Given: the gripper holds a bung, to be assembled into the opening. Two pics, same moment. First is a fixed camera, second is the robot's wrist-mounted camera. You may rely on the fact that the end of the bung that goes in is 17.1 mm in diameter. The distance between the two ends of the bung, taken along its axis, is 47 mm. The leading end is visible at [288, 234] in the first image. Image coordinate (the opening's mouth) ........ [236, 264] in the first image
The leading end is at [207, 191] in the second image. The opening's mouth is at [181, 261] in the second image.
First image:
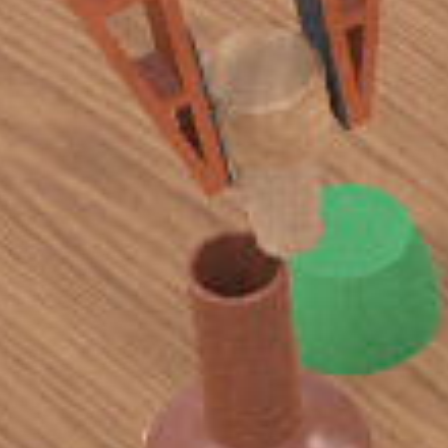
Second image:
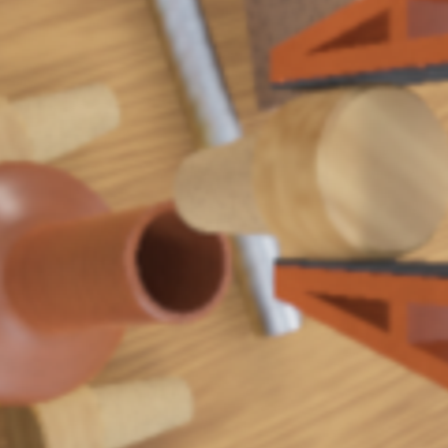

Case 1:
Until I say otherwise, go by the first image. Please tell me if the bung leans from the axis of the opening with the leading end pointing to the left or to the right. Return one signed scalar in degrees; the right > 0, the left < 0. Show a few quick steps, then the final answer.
Leading end at [288, 234]
30 mm back along its center line: [270, 128]
If it were straight, that would be at [278, 128]
The difference has a component of 8.5 px to the left
At about 5.17 px/mm, that's 8.5 / 5.17 = 1.6 mm
Its tail end leans asin(1.6 / 30) = 3° that way, so its leading end points to the right
Answer: 3
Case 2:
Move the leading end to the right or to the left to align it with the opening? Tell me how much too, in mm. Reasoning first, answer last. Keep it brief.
Leading end at [288, 234], opening at [236, 264]
Gap along the axis ≈ 5.6 mm
Pushed straight in, it lands at [290, 253]
Its miss has a component of 55.5 px to the right
Scale that way ≈ 4.98 px/mm
Offset = 55.5 / 4.98 = 11.1 mm
Answer: 11.1 mm left
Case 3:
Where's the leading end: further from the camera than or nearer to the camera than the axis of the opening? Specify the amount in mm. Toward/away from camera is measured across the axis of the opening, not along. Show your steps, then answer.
The first image: leading end at [288, 234], opening at [236, 264]
The second image: leading end at [207, 191], opening at [181, 261]
Let g be the gap along the axis, d the offset away from the first image's camera, and s the offset to the right in the first image
s ≈ 11.1 mm
In the first image it looks 5.0 mm out along the axis: 0.69 g + 0.73 d - 0.01 s = 5.0
In the second image it looks 5.7 mm out along the axis: 0.53 g - 0.77 d + 0.36 s = 5.7
Solving: g = 5.6 mm, d = 1.7 mm
Answer: 1.7 mm further
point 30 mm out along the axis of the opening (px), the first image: [224, 160]
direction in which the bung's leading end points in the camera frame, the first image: [0.03, 0.68, 0.73]
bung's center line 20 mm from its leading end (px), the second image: [277, 182]
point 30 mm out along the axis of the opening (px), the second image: [290, 246]
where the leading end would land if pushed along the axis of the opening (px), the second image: [189, 194]
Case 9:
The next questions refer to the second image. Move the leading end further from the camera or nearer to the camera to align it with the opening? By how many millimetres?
3.7 mm nearer
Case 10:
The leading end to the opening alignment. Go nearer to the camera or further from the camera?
nearer
